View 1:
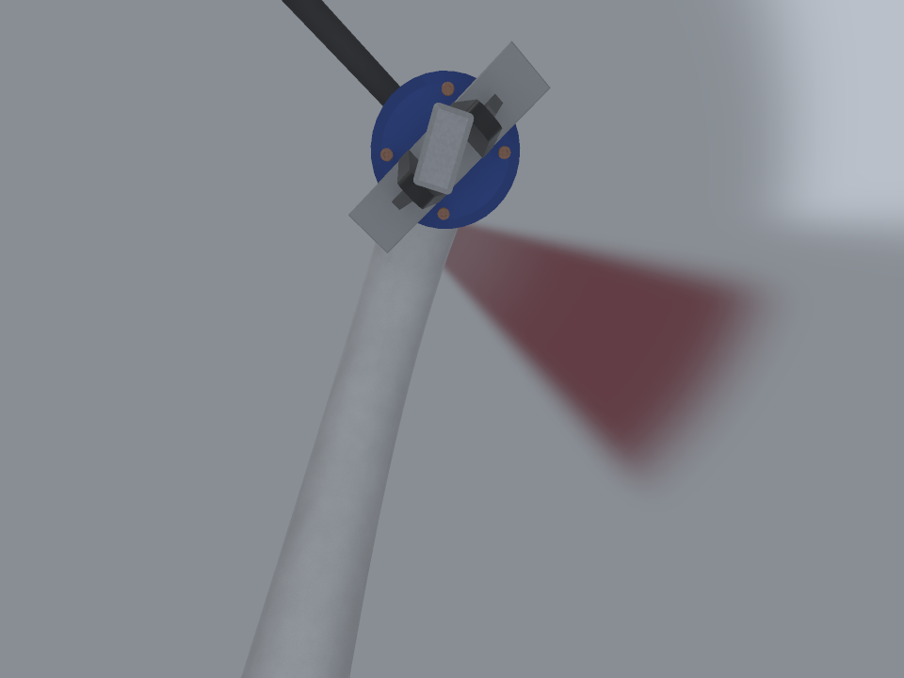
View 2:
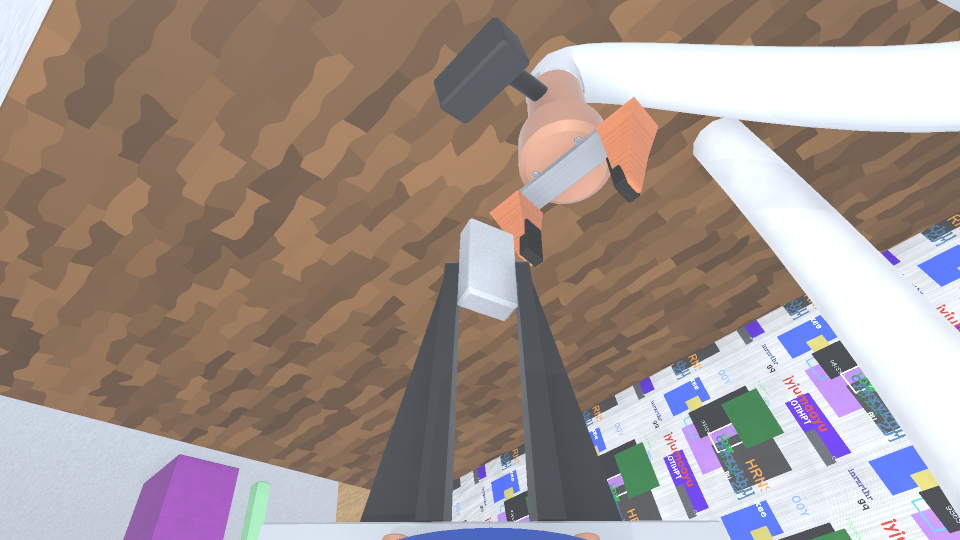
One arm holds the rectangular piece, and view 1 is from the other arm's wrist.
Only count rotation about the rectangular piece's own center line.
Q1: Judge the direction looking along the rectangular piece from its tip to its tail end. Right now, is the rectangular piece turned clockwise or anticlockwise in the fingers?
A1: anticlockwise

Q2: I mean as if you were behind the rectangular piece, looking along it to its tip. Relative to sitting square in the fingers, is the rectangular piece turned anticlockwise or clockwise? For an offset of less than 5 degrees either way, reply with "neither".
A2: clockwise

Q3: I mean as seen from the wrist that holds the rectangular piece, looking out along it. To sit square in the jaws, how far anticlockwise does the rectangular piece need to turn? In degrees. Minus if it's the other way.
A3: +28.3

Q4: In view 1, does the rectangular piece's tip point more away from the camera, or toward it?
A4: toward
